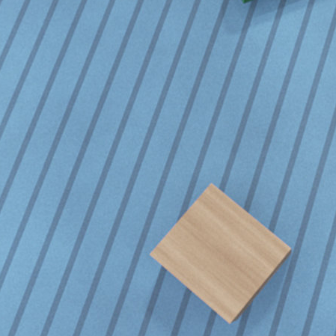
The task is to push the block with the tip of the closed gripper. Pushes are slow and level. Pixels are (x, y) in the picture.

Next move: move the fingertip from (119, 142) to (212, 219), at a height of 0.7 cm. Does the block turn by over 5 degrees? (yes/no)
yes
